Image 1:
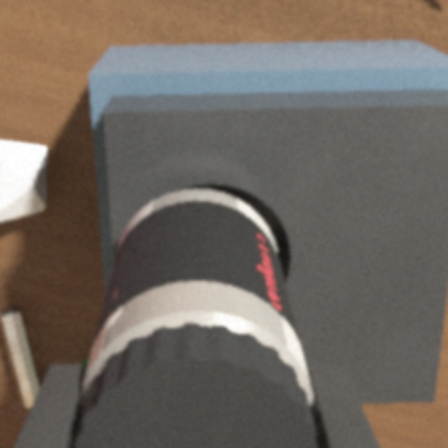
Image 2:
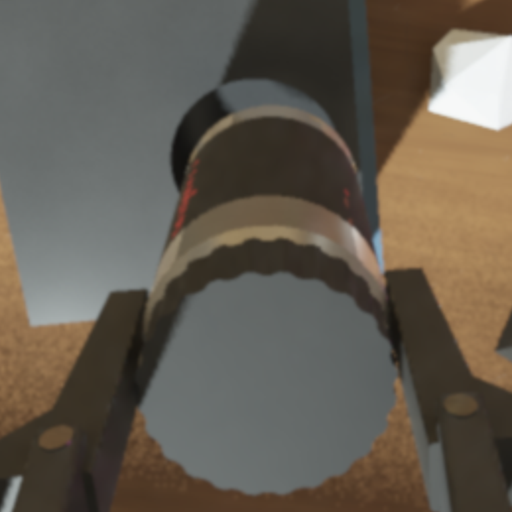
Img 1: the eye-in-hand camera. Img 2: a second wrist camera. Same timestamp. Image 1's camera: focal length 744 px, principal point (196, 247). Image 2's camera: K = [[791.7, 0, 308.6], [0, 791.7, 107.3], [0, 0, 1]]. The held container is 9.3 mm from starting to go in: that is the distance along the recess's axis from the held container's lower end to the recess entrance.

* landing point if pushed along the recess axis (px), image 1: (196, 250)
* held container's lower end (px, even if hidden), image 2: (271, 184)
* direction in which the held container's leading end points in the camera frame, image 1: [0.00, -0.39, 0.92]
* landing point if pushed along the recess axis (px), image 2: (272, 171)
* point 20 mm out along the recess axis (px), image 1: (212, 290)
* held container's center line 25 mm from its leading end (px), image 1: (196, 303)
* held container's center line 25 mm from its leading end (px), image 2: (270, 224)
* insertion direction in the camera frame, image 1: [0.00, -0.39, 0.92]
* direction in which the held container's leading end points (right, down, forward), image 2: [-0.04, -0.30, 0.95]
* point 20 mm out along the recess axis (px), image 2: (254, 189)
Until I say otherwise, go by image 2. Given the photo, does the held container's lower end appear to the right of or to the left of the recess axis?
right
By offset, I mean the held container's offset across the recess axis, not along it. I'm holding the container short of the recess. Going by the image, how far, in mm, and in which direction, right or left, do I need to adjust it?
4.6 mm, left
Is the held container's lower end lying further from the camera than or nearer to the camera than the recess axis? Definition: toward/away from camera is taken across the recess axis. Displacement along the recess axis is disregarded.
further
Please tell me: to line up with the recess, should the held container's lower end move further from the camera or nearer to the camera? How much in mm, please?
2.7 mm nearer
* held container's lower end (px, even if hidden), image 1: (196, 263)
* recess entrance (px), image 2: (256, 161)
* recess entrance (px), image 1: (210, 260)
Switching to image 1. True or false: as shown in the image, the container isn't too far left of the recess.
False
